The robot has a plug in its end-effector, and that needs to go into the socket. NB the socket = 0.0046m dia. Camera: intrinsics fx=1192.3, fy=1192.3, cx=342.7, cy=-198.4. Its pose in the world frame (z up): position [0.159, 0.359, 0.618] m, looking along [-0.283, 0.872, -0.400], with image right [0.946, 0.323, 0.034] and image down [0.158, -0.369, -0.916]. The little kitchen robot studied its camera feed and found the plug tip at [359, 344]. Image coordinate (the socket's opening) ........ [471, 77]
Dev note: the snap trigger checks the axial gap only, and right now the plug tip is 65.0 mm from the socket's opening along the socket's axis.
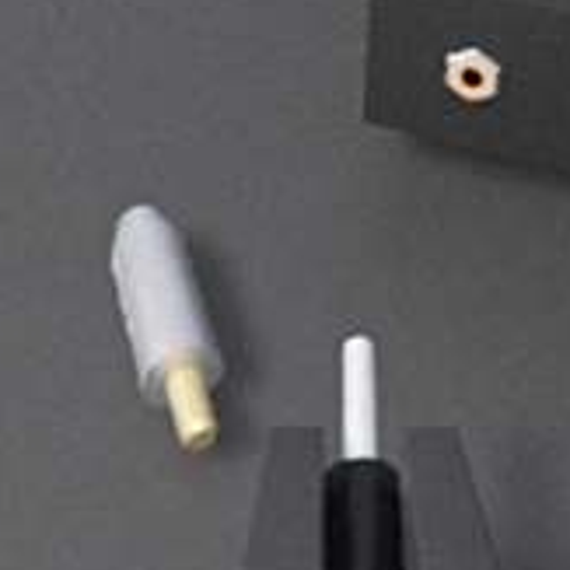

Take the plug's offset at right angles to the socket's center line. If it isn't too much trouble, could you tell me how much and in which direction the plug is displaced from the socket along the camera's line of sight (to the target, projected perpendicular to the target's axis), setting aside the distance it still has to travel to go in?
2.0 mm toward the camera
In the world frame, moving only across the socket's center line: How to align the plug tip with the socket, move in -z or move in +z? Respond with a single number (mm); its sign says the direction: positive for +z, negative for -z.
-2.2
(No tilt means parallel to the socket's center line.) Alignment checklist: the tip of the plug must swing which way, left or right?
right
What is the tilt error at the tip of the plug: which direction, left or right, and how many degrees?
Left, 20.4°
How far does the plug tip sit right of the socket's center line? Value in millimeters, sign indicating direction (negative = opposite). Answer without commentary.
-0.7
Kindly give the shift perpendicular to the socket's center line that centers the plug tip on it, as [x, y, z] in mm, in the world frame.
[0.2, 0.0, -2.2]
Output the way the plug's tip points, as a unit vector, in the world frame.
[-0.33, 0.94, 0.11]
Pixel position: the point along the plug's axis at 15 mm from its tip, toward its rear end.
[361, 454]
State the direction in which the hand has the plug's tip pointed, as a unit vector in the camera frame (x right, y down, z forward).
[-0.01, -0.50, 0.86]
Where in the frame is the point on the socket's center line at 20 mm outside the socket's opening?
[444, 146]
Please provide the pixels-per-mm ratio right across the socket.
5.6
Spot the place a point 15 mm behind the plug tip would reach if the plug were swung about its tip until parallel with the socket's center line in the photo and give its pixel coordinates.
[320, 438]
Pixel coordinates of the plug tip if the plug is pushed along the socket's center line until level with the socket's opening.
[471, 67]
